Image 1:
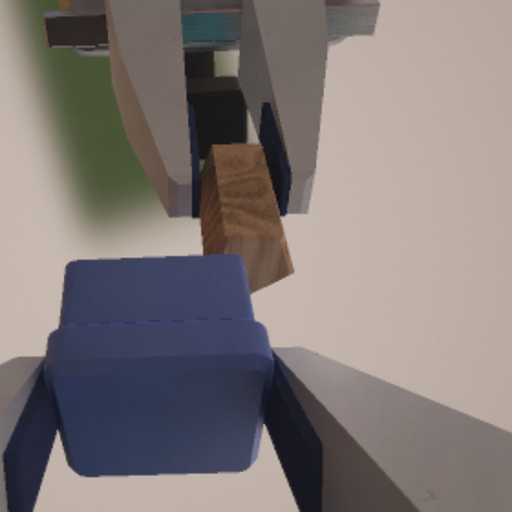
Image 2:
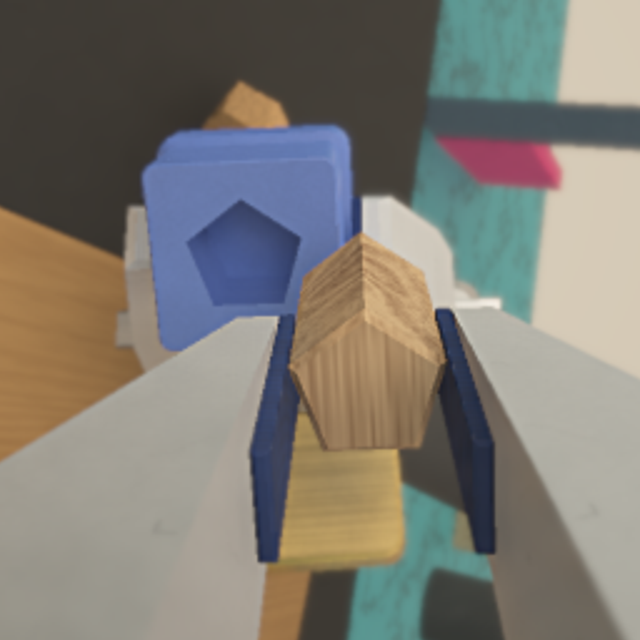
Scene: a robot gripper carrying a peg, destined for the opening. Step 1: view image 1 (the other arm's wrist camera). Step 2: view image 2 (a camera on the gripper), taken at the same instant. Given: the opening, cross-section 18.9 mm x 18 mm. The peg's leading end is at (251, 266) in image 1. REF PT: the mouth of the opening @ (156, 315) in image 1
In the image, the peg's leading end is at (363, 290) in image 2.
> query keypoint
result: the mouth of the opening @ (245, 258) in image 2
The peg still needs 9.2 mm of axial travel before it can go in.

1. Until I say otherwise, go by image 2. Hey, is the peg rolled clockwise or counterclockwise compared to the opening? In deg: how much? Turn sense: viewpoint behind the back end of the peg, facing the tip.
0°
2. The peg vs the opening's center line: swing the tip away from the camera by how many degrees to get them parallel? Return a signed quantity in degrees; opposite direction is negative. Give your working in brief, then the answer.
If it were straight, the peg would be seen about 21° from end-on
It's seen about 19° from end-on
Its back end leans 21 - 19 = 2° towards the camera, so its tip points away from the camera
=> -2
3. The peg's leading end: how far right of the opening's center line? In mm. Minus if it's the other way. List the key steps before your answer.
Tip at (363, 290), opening at (245, 258)
Gap along the axis ≈ 9.2 mm
Pushed straight in, it lands at (364, 270)
Its miss has a component of 118.7 px right
Scale that way ≈ 6.14 px/mm
Offset = 118.7 / 6.14 = 19.3 mm
=> 19.3
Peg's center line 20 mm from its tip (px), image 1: (240, 204)
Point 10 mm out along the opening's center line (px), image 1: (154, 277)
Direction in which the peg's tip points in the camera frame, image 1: [-0.01, 0.67, -0.74]
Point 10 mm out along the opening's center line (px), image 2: (235, 279)
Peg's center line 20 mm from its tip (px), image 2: (366, 342)
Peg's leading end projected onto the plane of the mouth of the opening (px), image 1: (258, 301)
